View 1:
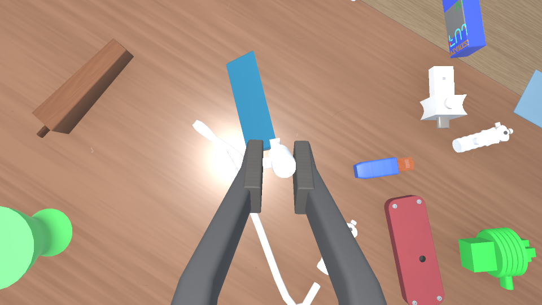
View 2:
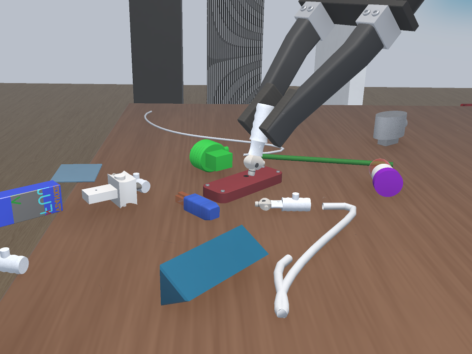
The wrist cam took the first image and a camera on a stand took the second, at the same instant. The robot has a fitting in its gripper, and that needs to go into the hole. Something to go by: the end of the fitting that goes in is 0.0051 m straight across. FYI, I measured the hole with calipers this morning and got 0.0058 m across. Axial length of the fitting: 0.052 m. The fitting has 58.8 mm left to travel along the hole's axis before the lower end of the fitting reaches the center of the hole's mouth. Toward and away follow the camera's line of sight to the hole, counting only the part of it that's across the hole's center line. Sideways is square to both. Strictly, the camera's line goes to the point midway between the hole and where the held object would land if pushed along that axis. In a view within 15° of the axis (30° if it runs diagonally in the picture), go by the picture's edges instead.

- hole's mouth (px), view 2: (246, 176)
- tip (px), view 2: (250, 175)
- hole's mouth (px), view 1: (422, 258)
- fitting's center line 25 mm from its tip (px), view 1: (278, 154)
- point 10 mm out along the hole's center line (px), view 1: (428, 262)
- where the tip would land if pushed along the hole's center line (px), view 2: (248, 247)
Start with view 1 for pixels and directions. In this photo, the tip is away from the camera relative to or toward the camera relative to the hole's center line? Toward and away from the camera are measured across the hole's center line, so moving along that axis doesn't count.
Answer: toward
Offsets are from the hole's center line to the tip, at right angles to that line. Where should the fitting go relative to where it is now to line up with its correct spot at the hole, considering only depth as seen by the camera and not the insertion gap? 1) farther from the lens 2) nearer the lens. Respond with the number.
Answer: 1
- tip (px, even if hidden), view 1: (274, 146)
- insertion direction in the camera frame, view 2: [-0.02, 0.94, 0.34]
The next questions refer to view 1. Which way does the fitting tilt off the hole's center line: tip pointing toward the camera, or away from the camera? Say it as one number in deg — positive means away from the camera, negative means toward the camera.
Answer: -11
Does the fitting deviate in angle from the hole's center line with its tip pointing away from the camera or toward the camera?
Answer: toward
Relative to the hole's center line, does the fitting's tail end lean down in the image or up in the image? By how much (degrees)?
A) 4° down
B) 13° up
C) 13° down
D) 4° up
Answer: C
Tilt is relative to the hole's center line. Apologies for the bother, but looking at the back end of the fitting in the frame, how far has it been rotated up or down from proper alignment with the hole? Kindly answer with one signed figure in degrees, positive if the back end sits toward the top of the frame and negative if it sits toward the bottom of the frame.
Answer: -13°
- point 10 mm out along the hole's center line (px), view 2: (246, 167)
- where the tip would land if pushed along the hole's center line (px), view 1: (273, 152)
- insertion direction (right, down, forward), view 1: [0.00, 0.06, 1.00]
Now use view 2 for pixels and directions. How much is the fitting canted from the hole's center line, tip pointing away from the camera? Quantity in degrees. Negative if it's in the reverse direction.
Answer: -14
